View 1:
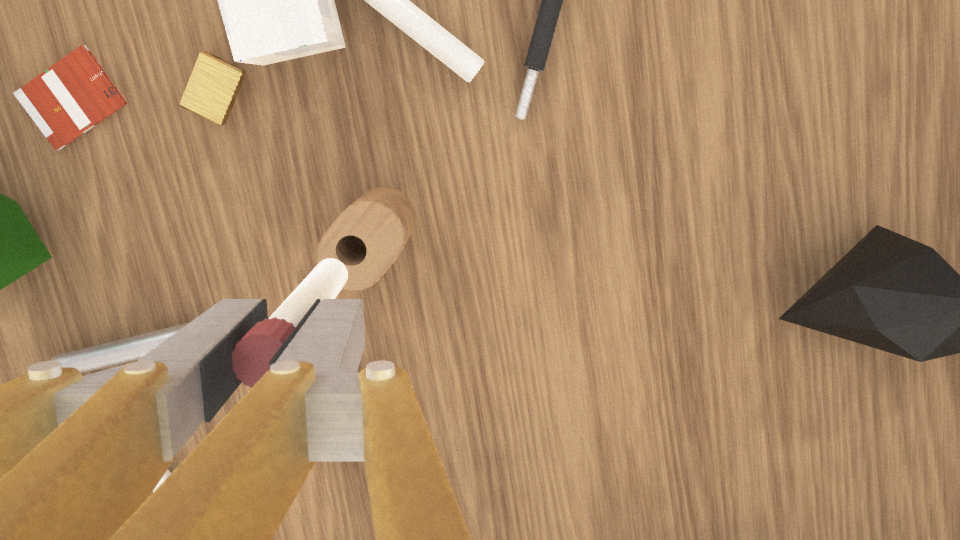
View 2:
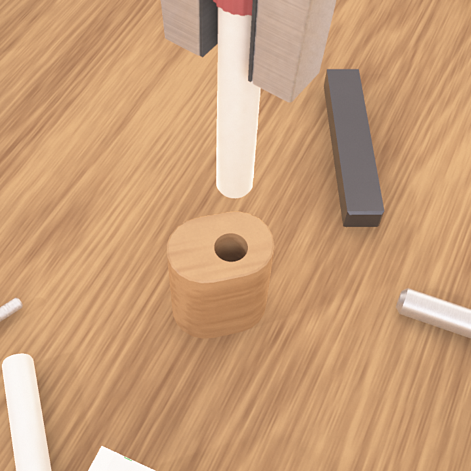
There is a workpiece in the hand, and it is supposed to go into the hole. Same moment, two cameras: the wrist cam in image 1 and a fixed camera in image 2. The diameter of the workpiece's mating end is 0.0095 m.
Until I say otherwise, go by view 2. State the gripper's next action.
It's lined up and straight, so slide it straight in.
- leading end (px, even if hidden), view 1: (332, 273)
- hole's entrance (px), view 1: (351, 250)
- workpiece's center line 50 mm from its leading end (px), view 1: (286, 331)
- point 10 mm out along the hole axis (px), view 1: (345, 257)
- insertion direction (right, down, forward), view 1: [0.01, -0.23, 0.97]
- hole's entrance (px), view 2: (231, 247)
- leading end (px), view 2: (234, 185)
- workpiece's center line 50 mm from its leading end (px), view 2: (241, 31)
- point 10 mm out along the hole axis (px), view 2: (231, 228)
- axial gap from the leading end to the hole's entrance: 30 mm
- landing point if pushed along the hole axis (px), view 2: (231, 247)
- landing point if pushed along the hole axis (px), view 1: (350, 251)

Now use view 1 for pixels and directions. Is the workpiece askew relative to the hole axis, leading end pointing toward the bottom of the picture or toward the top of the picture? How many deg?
up, 1°
